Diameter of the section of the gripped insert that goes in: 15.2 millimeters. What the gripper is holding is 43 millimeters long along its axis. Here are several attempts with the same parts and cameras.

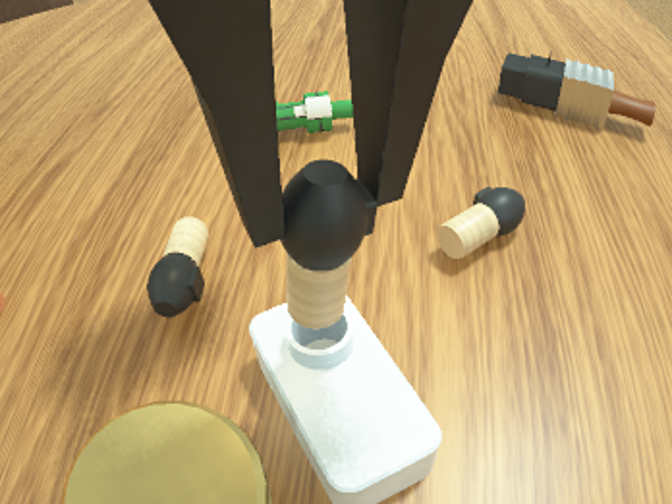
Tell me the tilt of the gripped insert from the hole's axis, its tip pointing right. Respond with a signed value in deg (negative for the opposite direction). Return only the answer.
-7
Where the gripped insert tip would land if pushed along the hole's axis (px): [319, 341]
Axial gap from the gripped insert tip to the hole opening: 16 mm

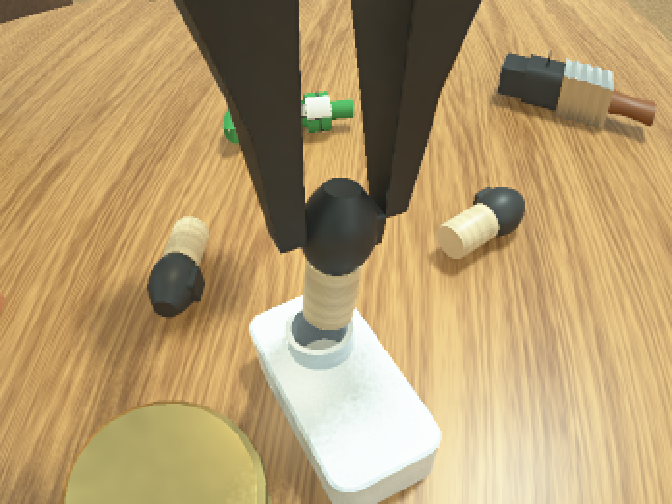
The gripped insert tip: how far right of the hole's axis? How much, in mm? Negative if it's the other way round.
3
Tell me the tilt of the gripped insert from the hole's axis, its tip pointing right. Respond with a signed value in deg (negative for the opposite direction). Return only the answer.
-9
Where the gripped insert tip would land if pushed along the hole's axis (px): [328, 317]
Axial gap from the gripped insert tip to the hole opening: 3 mm

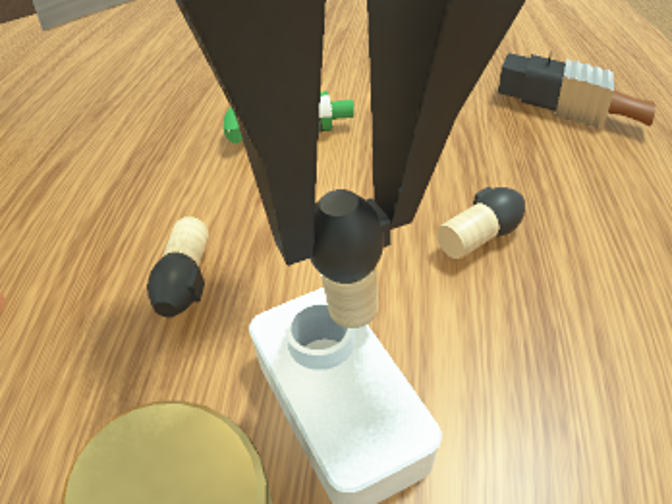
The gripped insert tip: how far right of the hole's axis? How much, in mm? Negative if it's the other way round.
11
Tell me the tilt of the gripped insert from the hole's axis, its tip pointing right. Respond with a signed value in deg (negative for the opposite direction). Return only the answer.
4
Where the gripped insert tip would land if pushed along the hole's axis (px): [354, 309]
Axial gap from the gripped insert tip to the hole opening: 1 mm

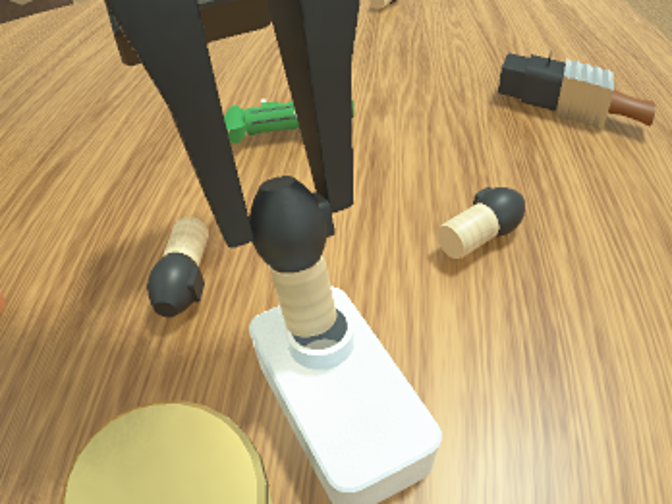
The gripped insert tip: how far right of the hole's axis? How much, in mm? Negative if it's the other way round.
-2
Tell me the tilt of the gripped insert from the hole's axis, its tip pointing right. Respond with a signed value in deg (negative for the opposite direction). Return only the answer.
5
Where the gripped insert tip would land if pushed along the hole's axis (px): [312, 325]
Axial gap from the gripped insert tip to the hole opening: 2 mm

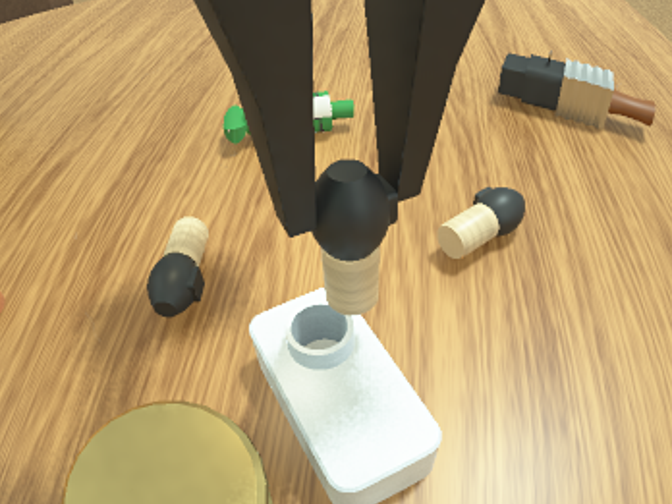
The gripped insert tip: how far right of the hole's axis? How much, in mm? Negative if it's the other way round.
10
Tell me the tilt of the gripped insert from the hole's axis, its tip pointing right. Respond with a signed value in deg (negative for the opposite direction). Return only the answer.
0
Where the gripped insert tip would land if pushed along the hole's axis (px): [353, 314]
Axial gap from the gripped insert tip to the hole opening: 9 mm

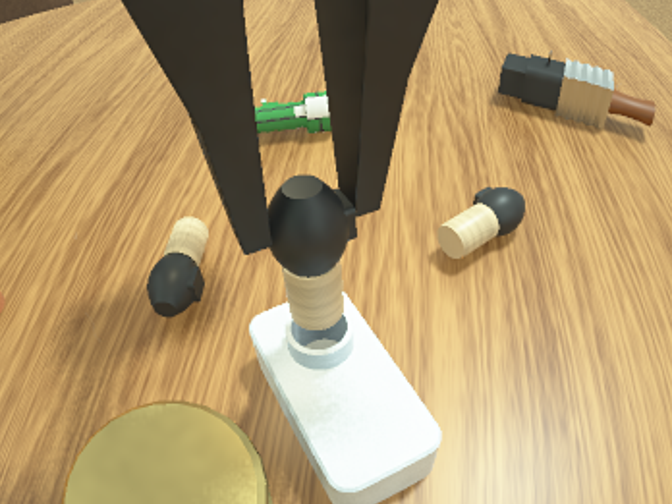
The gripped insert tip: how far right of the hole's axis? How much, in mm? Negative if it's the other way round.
0
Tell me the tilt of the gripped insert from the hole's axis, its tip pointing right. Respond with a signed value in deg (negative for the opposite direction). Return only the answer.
0
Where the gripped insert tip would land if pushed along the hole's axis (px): [319, 326]
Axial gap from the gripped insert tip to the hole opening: 8 mm
